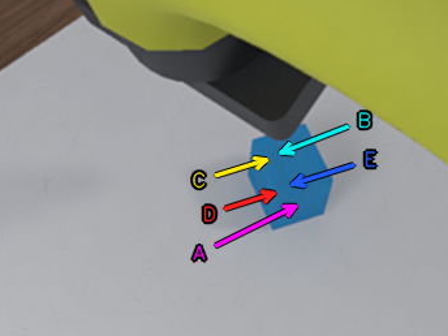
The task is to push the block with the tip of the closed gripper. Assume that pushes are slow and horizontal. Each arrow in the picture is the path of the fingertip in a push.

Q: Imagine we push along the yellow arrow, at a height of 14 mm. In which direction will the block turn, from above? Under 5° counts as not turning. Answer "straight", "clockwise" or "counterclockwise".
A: clockwise
